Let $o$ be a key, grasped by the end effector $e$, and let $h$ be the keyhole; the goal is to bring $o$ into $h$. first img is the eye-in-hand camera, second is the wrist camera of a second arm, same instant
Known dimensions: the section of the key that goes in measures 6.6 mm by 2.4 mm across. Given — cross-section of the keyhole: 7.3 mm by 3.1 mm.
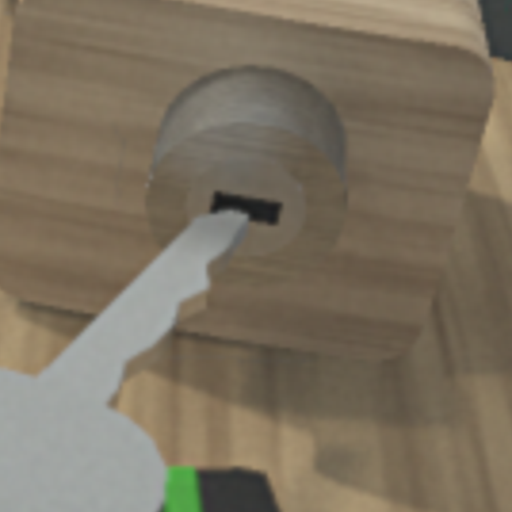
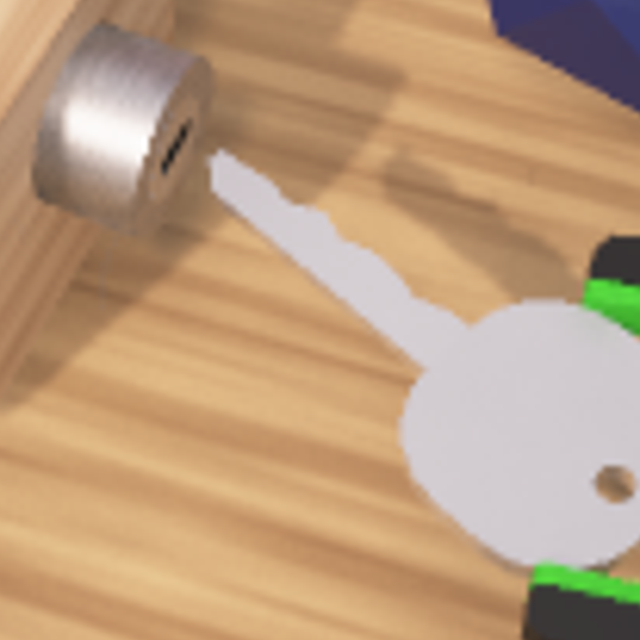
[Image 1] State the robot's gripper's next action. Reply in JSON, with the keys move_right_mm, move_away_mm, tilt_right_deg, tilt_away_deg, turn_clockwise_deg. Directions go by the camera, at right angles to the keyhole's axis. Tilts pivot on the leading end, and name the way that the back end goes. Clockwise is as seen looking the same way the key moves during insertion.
{"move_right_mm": 0.6, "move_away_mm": 1.8, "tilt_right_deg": 22, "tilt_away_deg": 3, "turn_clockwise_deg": 6}
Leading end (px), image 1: (238, 222)
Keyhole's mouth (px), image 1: (245, 208)
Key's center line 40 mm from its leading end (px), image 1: (27, 445)
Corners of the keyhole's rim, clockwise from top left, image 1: (213, 190), (283, 202), (277, 226), (208, 214)
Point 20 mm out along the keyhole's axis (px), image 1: (233, 327)
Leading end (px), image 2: (216, 160)
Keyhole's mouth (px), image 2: (174, 149)
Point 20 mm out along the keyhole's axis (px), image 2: (343, 211)
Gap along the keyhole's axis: 5.4 mm
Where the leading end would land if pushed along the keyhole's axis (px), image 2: (171, 144)
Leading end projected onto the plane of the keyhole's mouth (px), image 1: (241, 193)

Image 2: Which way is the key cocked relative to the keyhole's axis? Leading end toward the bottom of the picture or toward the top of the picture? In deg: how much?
Up, 18°

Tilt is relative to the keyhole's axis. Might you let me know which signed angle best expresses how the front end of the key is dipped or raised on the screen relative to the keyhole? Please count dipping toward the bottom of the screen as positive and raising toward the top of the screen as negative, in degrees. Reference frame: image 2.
-18°

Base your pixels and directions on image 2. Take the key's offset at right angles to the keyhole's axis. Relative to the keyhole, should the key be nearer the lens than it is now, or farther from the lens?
Farther

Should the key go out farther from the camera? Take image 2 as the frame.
Yes
